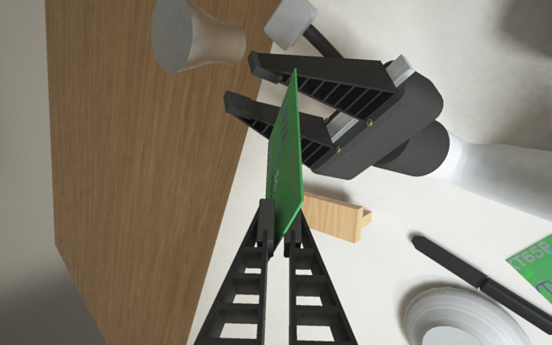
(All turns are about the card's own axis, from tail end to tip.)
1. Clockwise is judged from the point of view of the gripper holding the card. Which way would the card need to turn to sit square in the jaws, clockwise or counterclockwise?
counterclockwise
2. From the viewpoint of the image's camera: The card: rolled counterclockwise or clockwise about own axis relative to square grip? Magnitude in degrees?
clockwise, 16°
